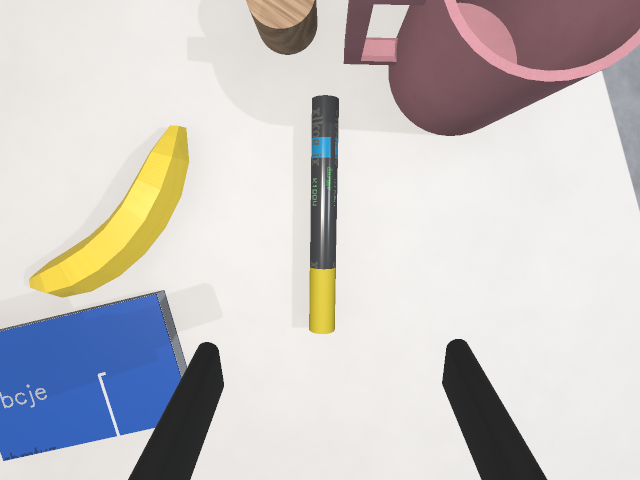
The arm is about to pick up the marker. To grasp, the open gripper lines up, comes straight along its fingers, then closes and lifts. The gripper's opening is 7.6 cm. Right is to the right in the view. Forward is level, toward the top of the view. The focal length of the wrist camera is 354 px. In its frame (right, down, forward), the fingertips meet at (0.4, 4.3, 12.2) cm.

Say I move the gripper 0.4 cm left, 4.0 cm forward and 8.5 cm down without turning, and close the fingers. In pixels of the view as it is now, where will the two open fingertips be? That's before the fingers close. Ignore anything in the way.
(257, 231) and (389, 228)

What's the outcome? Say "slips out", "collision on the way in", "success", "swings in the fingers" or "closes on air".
closes on air
